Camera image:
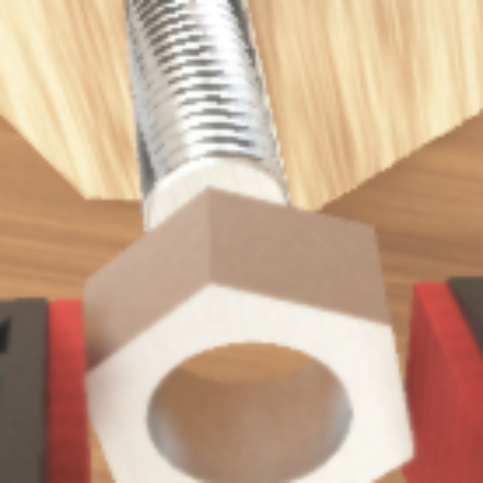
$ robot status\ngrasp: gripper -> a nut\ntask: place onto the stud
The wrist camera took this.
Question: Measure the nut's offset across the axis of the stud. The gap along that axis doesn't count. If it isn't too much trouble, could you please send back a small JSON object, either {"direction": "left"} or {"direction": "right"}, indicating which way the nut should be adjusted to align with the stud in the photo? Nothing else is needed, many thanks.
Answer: {"direction": "left"}
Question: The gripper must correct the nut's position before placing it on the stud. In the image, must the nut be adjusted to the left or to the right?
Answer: To the left
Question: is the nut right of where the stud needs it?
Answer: yes
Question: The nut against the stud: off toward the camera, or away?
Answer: toward the camera
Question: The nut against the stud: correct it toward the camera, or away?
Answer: away
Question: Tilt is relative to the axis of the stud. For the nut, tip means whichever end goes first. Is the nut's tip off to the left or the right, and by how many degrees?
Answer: The right, 4°
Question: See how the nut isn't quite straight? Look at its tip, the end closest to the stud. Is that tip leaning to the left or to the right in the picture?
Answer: Right
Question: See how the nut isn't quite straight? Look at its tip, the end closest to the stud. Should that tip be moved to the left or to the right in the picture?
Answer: Left
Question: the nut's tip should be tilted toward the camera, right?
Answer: yes
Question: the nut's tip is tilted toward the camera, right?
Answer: no
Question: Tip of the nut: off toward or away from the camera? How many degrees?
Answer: Away, 2°
